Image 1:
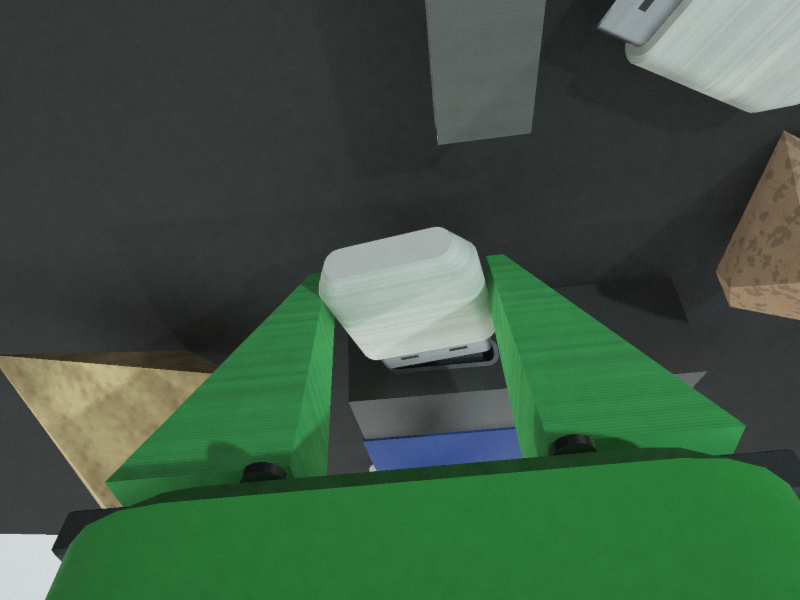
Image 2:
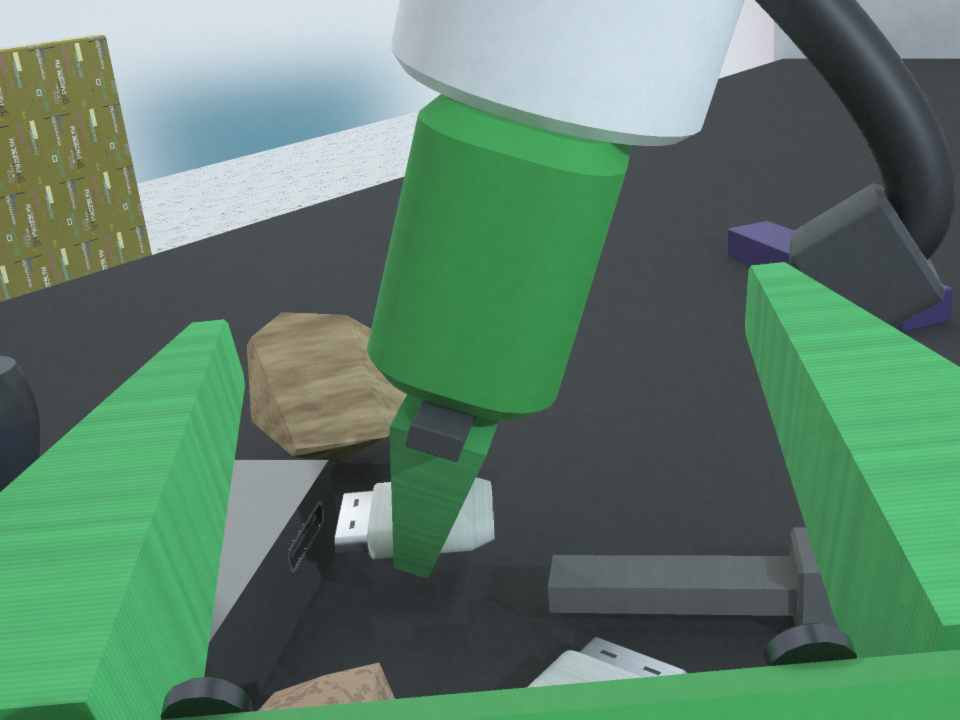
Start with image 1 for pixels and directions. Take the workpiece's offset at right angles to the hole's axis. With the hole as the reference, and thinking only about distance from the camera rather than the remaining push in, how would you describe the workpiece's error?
Closer to the camera than the target
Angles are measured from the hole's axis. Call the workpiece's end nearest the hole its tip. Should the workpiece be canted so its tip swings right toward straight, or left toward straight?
Left
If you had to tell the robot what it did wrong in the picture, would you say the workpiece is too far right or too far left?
I'd say it's too far left.
